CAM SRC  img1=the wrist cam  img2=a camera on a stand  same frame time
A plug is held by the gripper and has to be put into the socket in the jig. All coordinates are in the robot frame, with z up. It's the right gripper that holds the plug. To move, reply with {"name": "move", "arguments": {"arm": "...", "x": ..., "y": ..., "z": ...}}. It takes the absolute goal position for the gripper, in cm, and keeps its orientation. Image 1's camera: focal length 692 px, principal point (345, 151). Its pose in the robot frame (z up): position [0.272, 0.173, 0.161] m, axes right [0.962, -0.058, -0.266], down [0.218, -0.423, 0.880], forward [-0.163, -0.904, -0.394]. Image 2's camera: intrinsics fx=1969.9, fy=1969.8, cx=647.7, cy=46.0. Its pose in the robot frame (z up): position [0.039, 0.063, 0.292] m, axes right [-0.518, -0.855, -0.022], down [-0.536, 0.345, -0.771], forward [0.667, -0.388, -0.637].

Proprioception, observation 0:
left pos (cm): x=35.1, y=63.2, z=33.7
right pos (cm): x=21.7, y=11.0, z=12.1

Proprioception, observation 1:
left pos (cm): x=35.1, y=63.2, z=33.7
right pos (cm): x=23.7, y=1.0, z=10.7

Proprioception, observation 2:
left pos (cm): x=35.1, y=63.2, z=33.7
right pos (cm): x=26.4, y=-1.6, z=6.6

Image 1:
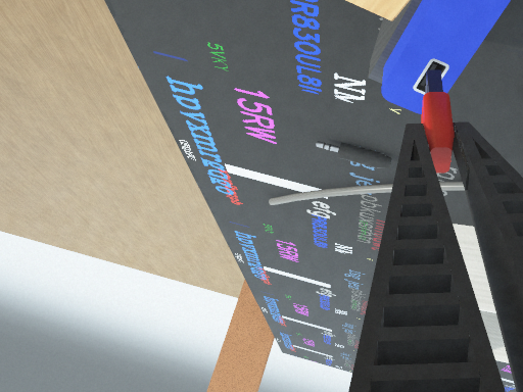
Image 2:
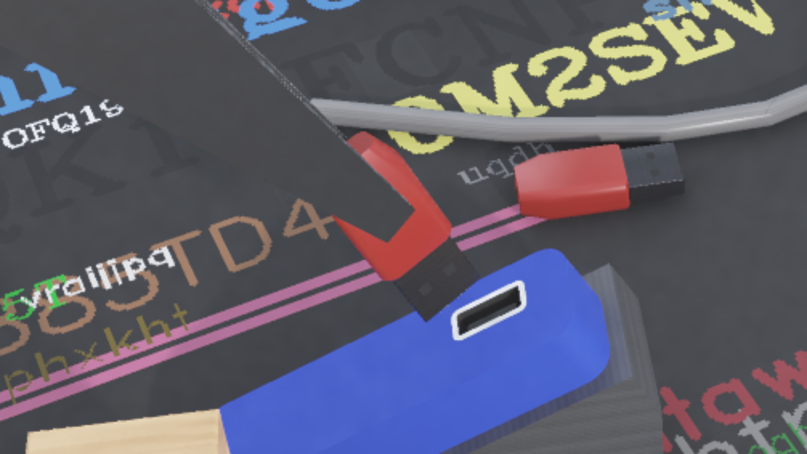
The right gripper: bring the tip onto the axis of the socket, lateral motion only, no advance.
{"name": "move", "arguments": {"arm": "right", "x": 26.4, "y": -1.9, "z": 6.7}}

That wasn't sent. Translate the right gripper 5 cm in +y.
{"name": "move", "arguments": {"arm": "right", "x": 26.4, "y": 3.4, "z": 6.6}}
